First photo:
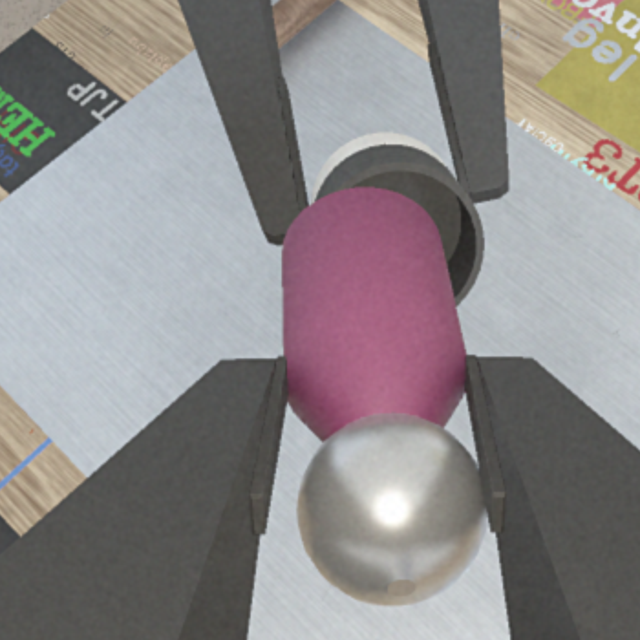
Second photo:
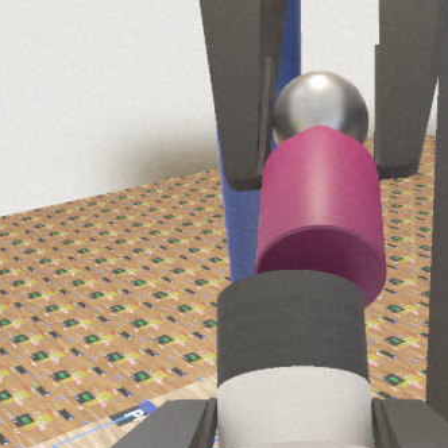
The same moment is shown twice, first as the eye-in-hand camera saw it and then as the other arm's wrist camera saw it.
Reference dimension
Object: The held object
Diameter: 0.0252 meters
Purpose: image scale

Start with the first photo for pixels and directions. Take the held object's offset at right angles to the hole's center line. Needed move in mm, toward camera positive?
-2.0 mm
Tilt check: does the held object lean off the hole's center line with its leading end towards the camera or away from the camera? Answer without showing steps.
Towards
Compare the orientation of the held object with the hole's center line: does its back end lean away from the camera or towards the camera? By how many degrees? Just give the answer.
19° away
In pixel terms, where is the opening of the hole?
(398, 249)
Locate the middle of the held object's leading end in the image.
(361, 255)
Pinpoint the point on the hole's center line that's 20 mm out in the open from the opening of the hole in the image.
(411, 286)
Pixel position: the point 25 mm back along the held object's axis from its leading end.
(374, 360)
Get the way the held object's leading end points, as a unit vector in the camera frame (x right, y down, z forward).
[-0.09, -0.67, 0.74]
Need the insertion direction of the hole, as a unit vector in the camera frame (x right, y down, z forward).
[-0.08, -0.38, 0.92]
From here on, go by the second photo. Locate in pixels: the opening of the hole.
(290, 303)
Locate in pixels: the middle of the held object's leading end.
(320, 278)
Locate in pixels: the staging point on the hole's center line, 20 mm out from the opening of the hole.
(286, 211)
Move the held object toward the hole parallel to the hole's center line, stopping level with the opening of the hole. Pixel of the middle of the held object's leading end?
(322, 298)
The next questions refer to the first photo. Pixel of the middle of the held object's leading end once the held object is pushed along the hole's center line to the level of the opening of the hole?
(360, 247)
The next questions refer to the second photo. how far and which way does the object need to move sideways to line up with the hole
6.1 mm left
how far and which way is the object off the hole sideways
6.1 mm right
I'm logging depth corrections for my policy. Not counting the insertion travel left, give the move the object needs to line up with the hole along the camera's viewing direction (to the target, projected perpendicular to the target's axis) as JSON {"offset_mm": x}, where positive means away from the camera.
{"offset_mm": 1.4}
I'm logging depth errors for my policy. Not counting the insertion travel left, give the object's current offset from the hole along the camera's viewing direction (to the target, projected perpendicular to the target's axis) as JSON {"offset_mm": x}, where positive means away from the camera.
{"offset_mm": -1.4}
